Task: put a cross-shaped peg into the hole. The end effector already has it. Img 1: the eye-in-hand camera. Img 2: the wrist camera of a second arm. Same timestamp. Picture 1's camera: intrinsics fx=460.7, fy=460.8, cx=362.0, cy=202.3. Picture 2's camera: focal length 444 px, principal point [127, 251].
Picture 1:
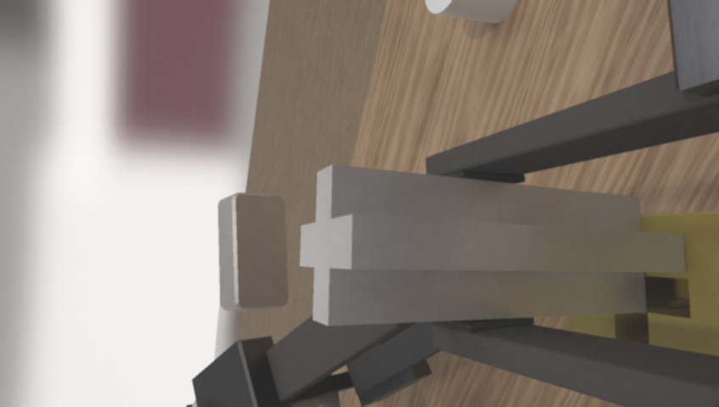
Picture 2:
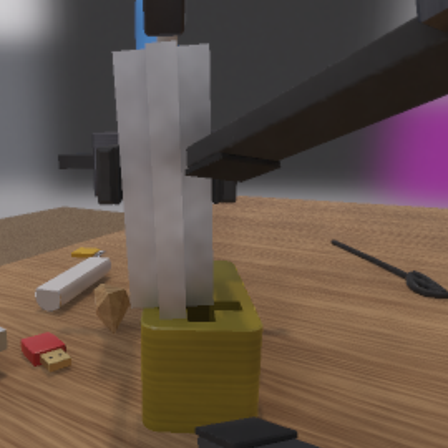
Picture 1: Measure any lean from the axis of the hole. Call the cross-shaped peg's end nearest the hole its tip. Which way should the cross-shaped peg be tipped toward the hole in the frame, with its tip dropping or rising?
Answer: rising

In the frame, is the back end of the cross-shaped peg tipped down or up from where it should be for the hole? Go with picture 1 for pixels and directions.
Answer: up

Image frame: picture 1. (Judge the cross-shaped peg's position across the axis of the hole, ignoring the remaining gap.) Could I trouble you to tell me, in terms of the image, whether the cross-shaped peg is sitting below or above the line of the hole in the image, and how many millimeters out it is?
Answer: Above, 11.3 mm

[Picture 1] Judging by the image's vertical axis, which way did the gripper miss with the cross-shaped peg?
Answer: Up

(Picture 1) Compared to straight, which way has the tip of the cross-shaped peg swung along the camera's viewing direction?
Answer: Toward the camera

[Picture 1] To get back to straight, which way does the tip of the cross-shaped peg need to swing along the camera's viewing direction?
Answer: Away from the camera

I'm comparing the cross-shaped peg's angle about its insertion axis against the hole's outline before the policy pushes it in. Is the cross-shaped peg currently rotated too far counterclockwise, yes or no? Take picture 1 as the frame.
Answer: Yes.

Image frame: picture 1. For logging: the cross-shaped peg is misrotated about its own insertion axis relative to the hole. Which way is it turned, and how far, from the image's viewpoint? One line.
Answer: counterclockwise 2 degrees

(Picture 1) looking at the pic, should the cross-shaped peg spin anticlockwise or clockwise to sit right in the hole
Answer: clockwise
